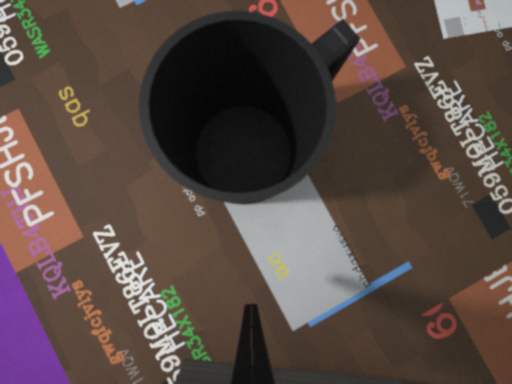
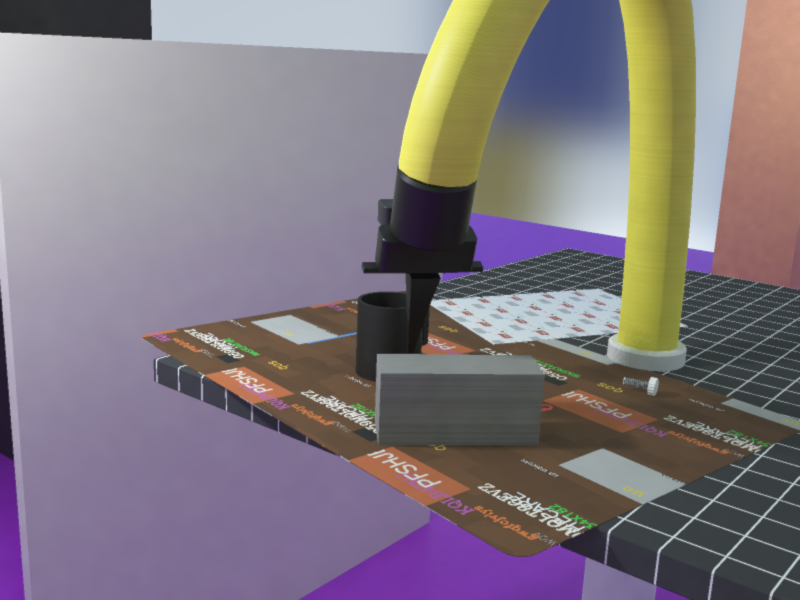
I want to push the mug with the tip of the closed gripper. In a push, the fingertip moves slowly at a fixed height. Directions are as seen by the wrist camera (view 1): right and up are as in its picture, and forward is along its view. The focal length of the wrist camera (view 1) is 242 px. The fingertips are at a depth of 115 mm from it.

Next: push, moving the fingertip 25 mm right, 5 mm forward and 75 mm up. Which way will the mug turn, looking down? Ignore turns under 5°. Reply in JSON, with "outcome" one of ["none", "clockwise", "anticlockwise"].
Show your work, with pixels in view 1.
The push goes from (251, 306) to (301, 151).
In view 1, it goes mostly up.
The center of mass is at (250, 132). Projected to the push's height, it's at (251, 123).
The push's line passes right of the center of mass.
Pushing up, right of the center of mass, turns it counterclockwise.
Answer: {"outcome": "anticlockwise"}
